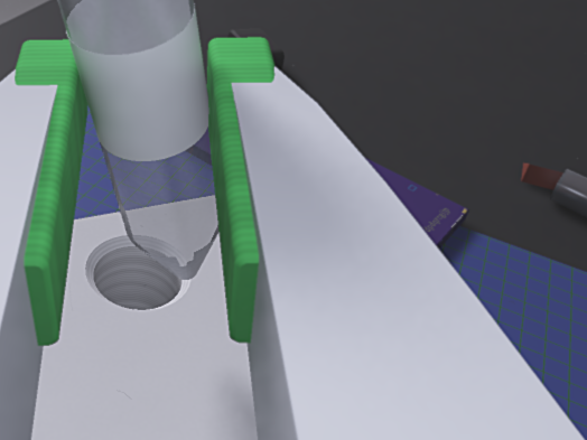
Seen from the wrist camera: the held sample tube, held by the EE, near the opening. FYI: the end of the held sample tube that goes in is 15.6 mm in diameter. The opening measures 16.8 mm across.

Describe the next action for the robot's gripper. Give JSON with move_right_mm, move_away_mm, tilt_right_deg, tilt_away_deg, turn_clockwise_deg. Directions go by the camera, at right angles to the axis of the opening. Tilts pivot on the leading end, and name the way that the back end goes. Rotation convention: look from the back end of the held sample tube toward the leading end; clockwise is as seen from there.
{"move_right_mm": -8.3, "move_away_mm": 10.2, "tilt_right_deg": 14, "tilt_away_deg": 12, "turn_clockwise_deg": 0}

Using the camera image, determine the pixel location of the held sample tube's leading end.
(186, 270)

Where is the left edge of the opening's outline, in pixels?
(94, 263)

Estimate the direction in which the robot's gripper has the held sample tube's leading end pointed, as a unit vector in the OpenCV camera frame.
[0.15, 0.73, 0.66]

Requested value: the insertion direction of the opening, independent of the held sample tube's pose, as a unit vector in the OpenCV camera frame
[-0.11, 0.84, 0.53]

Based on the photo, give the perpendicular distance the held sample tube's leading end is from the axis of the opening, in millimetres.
13.1 mm
